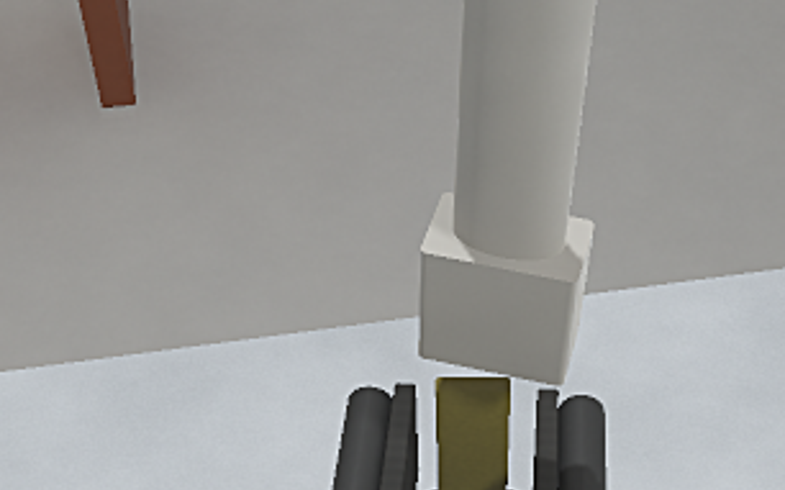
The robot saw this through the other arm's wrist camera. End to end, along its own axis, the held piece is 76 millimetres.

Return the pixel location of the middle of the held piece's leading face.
(499, 343)

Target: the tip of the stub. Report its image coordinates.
(473, 384)

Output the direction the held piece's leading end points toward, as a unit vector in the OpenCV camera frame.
[-0.06, 0.65, 0.76]

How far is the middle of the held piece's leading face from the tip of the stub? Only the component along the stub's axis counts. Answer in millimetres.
6 mm

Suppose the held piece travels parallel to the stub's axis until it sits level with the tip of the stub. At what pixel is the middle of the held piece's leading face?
(498, 384)

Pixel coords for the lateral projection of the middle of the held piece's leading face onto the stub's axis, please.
(473, 343)

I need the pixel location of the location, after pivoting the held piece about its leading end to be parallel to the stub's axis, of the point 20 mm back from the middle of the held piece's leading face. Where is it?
(503, 176)

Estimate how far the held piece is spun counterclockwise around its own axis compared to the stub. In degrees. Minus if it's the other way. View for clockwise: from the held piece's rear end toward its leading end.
-14

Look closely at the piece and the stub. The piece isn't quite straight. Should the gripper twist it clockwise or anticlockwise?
anticlockwise

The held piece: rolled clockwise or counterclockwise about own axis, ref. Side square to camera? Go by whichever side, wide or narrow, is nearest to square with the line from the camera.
clockwise

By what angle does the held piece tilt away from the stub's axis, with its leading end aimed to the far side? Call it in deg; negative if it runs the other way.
-1

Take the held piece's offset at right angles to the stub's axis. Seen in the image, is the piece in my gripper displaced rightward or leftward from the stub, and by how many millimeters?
Rightward, 2 mm

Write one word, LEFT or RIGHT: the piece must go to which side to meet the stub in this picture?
LEFT

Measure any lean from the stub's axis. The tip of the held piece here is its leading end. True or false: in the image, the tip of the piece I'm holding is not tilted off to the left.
False

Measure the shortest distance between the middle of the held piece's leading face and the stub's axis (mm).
2

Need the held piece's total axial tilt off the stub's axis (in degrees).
3
